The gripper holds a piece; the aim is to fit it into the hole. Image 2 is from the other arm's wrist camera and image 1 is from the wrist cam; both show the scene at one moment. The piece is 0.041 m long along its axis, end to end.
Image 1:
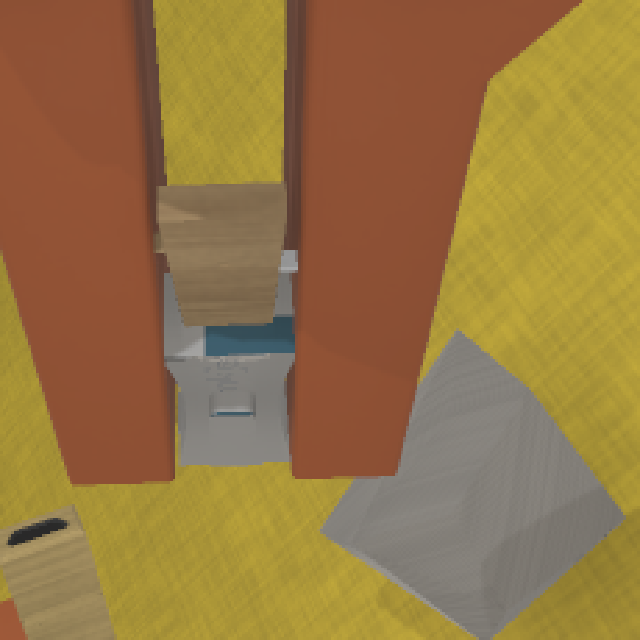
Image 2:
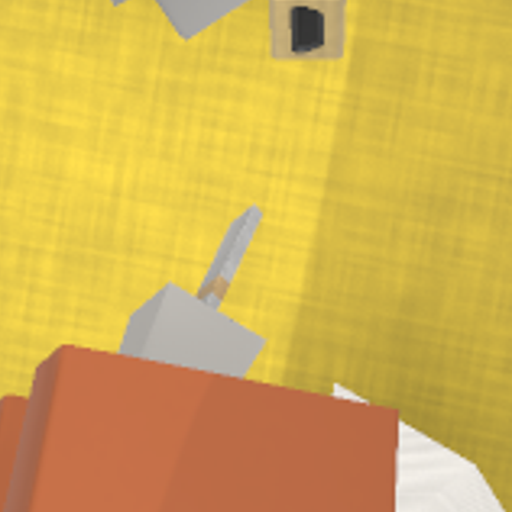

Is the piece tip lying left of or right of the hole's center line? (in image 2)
Left

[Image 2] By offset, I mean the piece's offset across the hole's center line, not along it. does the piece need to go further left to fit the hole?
no

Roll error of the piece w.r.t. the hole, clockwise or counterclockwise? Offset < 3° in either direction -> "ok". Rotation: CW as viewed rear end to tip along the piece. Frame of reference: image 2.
Clockwise

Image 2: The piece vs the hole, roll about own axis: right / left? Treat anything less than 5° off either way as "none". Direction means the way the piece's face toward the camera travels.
Right

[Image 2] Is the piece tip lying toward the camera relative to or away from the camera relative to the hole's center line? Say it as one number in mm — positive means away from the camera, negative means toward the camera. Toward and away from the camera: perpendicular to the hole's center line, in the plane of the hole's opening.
19.3

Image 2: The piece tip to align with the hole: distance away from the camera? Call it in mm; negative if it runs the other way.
-19.3

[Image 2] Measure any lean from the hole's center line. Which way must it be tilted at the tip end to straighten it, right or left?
left

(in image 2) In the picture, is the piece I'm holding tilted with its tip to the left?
No
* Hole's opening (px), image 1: [36, 530]
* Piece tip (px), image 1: [236, 461]
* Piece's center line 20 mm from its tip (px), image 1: [230, 361]
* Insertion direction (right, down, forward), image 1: [0.09, 0.72, 0.69]
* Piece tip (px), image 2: [248, 217]
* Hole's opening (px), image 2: [307, 30]
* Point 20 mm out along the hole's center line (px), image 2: [309, 412]
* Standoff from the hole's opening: 4.0 mm
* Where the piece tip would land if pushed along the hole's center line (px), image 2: [249, 158]
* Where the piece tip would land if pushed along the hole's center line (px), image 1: [240, 491]
